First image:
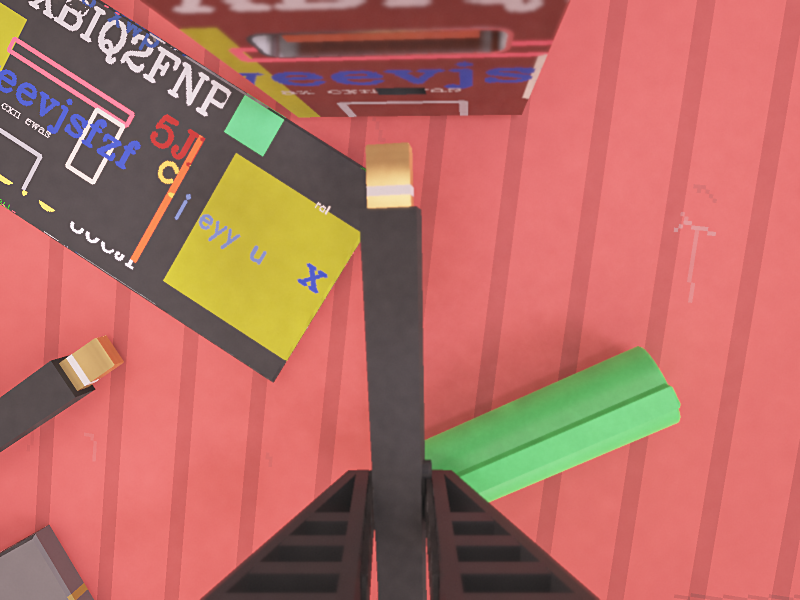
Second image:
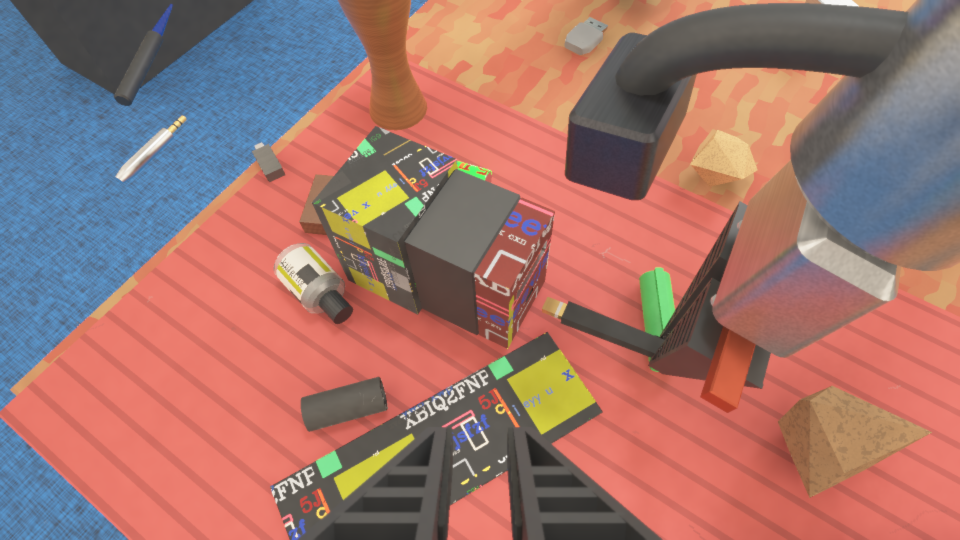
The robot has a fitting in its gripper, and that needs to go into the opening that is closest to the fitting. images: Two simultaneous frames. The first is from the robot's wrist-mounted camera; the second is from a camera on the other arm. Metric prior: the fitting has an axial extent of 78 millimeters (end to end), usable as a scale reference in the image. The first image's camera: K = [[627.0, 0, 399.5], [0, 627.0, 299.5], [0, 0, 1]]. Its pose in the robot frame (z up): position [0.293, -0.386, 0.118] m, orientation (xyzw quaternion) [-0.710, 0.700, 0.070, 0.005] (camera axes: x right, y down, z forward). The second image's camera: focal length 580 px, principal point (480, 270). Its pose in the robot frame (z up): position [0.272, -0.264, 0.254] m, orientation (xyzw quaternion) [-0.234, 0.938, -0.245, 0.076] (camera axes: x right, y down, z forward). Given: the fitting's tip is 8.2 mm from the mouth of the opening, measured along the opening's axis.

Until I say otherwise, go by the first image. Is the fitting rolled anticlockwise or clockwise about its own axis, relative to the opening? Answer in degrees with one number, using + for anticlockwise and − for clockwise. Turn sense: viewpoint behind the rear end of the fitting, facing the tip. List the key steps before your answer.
Across its tip, its midline runs from (367, 147) to (410, 144)
Matched to the opening, that would run from (367, 146) to (410, 144)
So it's rolled about 2° anticlockwise
=> 2

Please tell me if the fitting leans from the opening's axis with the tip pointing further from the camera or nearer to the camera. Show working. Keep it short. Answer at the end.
If it were straight, the fitting would be seen about 82° from end-on
It's seen about 79° from end-on
Its rear end leans 82 - 79 = 3° nearer to the camera, so its tip points further from the camera
=> Further

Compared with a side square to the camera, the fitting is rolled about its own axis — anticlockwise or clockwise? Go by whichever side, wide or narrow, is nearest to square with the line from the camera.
Anticlockwise

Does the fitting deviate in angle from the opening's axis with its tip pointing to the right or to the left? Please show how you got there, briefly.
Tip at (389, 145)
50 mm back along its center line: (399, 475)
If it were straight, that would be at (386, 471)
The difference has a component of 12.8 px to the right
At about 6.46 px/mm, that's 12.8 / 6.46 = 2.0 mm
Its rear end leans asin(2.0 / 50) = 2° that way, so its tip points to the left
=> Left
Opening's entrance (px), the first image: (401, 91)
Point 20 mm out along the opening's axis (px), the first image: (399, 225)
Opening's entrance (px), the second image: (529, 295)
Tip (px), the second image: (544, 304)
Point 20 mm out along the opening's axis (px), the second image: (570, 313)
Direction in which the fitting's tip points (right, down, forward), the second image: [-0.90, -0.35, 0.27]
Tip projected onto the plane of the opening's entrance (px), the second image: (527, 296)
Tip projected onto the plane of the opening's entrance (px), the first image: (389, 89)

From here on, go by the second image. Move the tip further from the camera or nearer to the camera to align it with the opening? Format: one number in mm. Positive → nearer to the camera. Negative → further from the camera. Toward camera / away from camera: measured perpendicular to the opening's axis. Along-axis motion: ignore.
-1.7

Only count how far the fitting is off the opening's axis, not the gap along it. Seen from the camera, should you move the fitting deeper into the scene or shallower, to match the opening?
Deeper
